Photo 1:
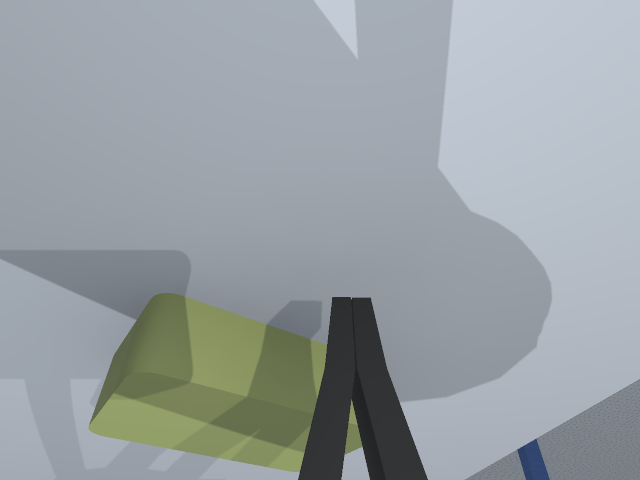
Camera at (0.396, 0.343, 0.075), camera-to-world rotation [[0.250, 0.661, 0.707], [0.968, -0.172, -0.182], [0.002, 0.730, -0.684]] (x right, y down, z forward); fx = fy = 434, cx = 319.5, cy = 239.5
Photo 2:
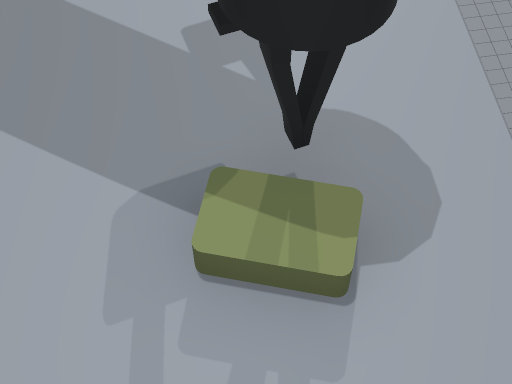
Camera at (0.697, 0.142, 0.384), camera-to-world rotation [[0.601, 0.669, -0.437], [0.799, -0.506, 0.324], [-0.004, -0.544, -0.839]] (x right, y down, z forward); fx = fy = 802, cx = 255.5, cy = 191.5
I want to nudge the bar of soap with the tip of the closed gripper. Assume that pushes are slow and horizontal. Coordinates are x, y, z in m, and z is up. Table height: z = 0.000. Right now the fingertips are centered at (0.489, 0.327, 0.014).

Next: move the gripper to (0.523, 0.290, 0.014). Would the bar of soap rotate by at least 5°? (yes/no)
no
